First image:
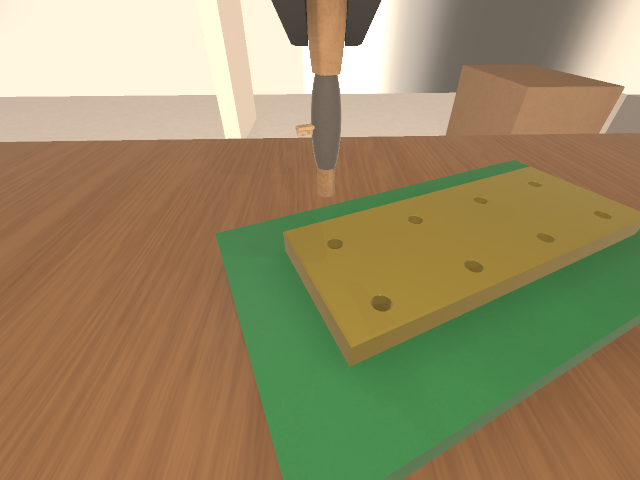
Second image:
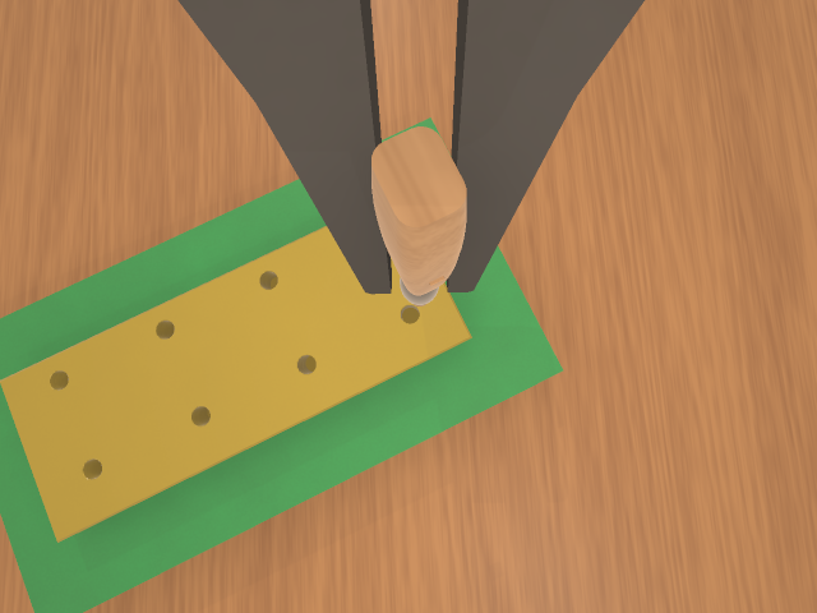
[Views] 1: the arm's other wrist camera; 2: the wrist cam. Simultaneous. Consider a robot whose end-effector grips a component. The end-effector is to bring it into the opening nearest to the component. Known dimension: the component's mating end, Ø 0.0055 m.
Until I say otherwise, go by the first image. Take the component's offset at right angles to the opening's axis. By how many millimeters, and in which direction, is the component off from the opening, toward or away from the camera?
3.1 mm toward the camera
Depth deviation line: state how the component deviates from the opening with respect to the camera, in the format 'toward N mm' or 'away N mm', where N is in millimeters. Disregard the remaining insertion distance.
toward 3.1 mm
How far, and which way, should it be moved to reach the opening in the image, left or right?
3.3 mm right
